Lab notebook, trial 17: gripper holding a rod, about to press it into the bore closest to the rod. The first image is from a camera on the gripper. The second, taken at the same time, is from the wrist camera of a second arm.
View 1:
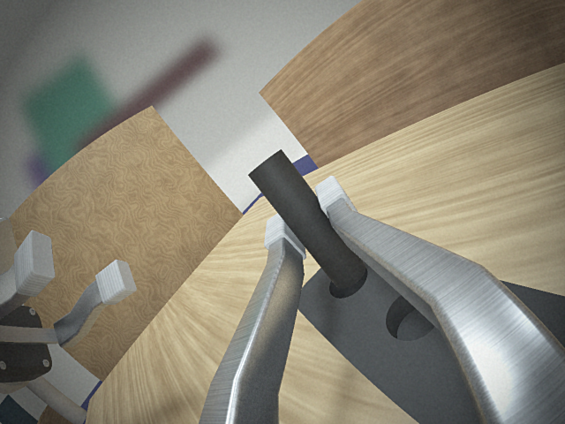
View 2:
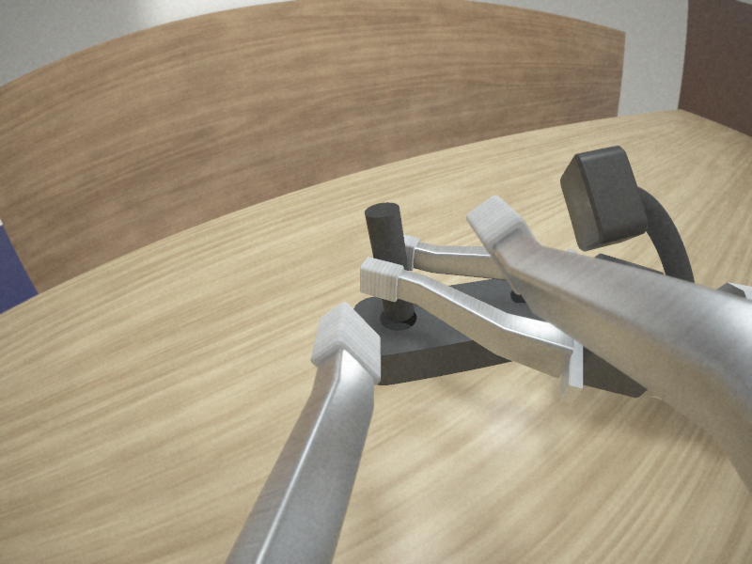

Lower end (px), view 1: [349, 274]
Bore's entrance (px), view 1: [347, 280]
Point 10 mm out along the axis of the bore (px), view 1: [336, 265]
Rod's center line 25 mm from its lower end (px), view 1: [317, 231]
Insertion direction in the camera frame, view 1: [0.62, 0.74, 0.27]
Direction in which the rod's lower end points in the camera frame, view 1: [0.61, 0.77, 0.17]
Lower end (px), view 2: [399, 312]
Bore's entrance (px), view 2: [398, 317]
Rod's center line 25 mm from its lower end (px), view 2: [392, 272]
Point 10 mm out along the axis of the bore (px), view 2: [397, 303]
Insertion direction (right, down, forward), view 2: [0.07, 0.80, 0.60]
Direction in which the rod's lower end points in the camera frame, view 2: [0.16, 0.81, 0.56]
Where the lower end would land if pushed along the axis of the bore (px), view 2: [399, 315]
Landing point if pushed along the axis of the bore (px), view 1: [352, 277]

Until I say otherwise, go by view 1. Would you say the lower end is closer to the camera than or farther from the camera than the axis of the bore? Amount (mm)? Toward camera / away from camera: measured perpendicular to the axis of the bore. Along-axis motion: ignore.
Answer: 0.5 mm closer

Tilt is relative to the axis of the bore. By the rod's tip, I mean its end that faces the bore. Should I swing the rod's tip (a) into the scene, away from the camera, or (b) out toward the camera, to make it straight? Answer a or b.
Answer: a

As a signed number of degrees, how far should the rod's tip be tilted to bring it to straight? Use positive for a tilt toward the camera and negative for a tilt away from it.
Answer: -6°

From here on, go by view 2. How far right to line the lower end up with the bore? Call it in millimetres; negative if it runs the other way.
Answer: -0.7

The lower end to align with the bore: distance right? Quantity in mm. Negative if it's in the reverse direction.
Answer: -0.7
